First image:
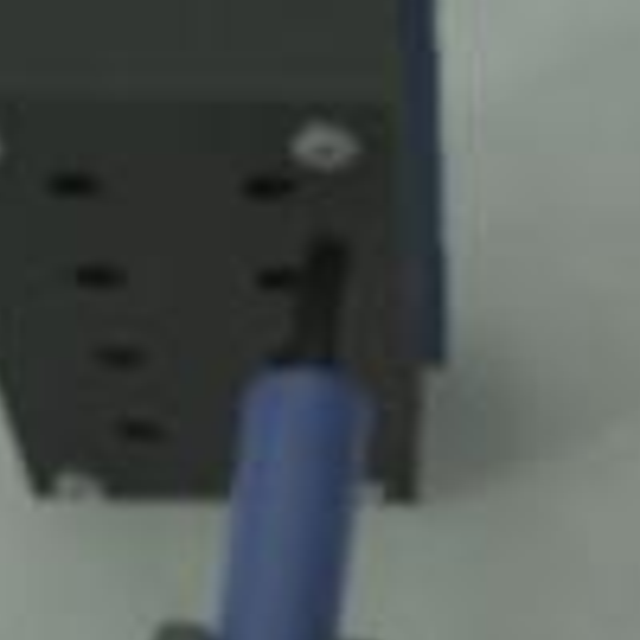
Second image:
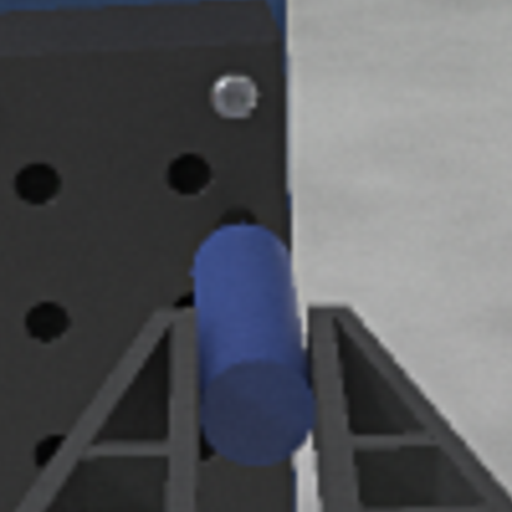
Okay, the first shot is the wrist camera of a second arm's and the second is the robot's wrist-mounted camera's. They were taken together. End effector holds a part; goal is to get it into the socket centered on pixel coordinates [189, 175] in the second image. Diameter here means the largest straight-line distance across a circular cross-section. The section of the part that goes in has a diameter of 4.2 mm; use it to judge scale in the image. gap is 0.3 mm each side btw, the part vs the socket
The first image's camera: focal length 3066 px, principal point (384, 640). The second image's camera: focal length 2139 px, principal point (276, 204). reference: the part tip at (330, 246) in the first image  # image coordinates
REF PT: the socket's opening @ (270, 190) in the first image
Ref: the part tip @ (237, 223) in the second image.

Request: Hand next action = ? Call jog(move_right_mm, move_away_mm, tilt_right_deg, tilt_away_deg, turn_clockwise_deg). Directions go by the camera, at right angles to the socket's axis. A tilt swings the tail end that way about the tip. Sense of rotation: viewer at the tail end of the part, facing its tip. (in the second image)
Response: jog(-3.6, -5.8, 3, 3, 0)
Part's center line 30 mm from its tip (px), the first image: (286, 574)
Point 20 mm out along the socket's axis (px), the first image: (258, 412)
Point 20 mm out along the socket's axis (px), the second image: (207, 245)
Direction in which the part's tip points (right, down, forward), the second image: [-0.05, -0.32, 0.95]
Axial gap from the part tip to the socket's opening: 2.4 mm
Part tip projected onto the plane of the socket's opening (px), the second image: (235, 214)
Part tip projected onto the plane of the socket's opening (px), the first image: (331, 220)

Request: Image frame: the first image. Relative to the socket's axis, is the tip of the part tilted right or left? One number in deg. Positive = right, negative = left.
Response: 4

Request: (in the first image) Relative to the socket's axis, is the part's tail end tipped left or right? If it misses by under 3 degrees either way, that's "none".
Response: Left
